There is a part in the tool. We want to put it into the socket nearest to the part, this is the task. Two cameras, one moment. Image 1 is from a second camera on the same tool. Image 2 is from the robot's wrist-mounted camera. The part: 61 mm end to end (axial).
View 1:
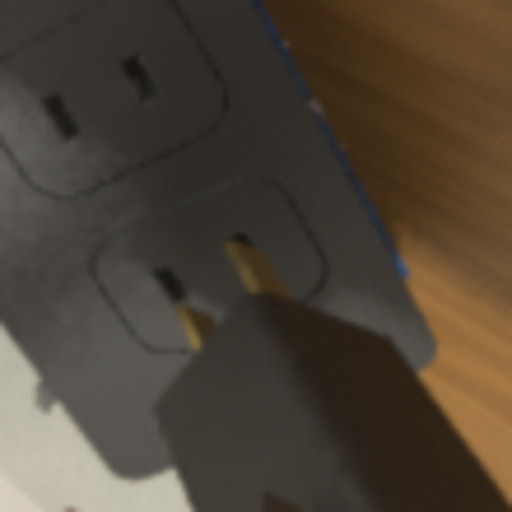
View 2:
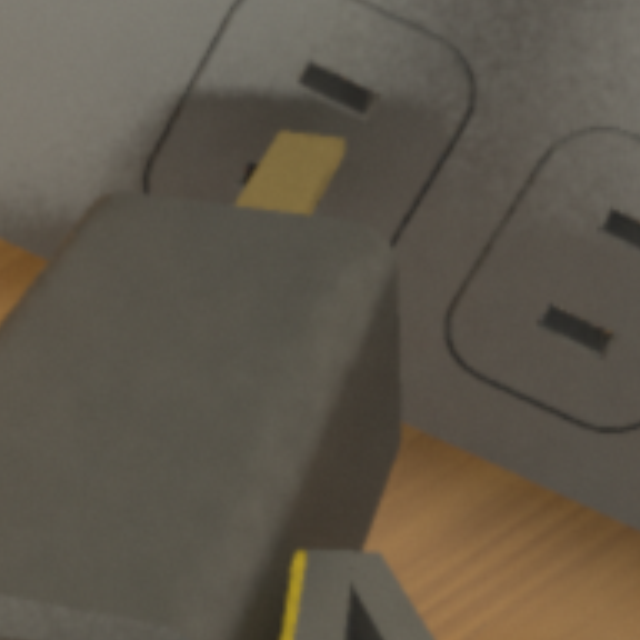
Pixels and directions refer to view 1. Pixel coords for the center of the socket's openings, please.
(208, 269)
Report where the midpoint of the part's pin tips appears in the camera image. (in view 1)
(217, 280)
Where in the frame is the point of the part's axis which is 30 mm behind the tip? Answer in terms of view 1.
(309, 442)
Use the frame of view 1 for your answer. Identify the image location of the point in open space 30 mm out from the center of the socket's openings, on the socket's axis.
(246, 413)
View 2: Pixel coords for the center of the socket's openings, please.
(307, 141)
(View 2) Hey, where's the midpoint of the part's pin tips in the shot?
(316, 197)
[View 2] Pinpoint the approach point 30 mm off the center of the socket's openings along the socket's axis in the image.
(270, 325)
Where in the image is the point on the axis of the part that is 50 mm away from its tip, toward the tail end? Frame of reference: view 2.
(87, 622)
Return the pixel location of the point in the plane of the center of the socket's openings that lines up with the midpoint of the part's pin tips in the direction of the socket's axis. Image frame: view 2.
(322, 163)
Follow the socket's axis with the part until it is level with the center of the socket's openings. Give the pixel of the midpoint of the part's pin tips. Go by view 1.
(210, 254)
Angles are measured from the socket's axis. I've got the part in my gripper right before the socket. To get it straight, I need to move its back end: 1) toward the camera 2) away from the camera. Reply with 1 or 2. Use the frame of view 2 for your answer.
1
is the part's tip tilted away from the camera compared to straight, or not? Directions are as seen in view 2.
no
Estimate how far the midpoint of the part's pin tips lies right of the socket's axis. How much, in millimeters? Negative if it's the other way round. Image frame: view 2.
+1.8
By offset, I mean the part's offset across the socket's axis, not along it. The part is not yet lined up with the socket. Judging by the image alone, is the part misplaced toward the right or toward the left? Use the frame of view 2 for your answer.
Toward the right
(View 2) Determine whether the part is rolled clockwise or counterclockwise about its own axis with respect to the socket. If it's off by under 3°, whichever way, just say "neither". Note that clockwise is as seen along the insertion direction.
Counterclockwise
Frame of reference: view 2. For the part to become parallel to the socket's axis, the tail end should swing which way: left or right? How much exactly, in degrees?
Right, 11.4°
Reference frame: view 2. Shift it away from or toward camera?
Toward
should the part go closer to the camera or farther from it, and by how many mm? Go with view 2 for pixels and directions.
closer to the camera, 2.2 mm
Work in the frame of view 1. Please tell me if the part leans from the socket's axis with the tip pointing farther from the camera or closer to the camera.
Closer
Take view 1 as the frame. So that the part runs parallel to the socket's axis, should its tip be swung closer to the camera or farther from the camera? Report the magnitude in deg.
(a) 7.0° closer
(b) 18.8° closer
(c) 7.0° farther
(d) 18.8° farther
c
